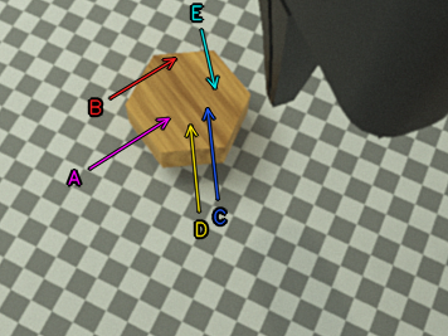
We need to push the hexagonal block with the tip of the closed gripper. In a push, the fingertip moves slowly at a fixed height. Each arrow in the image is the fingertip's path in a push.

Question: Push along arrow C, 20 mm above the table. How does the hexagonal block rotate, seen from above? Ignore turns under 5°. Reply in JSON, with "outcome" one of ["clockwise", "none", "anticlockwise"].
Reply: {"outcome": "anticlockwise"}

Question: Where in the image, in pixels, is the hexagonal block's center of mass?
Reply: [188, 108]

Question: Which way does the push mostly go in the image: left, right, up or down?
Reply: up

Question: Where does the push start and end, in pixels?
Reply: From [217, 199] to [207, 109]
